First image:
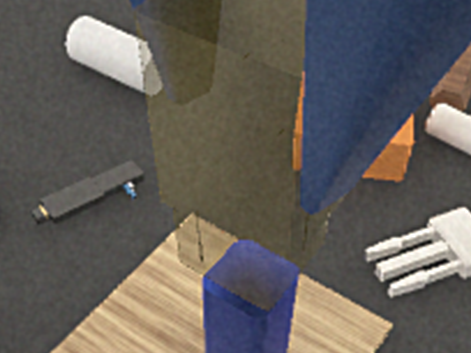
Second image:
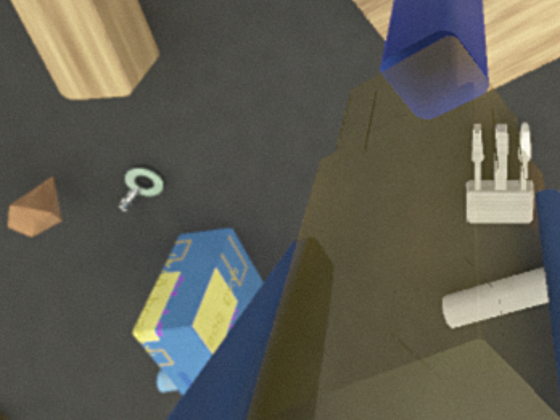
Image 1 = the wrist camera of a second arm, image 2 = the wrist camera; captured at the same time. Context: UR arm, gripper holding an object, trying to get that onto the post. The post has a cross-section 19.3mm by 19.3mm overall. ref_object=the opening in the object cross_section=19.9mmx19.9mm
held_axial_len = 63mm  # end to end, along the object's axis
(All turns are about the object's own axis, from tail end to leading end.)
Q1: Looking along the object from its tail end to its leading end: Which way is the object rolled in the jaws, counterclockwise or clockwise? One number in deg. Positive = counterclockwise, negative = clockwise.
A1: 15
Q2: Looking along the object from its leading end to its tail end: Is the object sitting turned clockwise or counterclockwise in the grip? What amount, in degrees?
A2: 15° clockwise
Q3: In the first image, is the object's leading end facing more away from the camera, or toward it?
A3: away
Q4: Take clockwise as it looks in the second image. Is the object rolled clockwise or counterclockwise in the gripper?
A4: counterclockwise
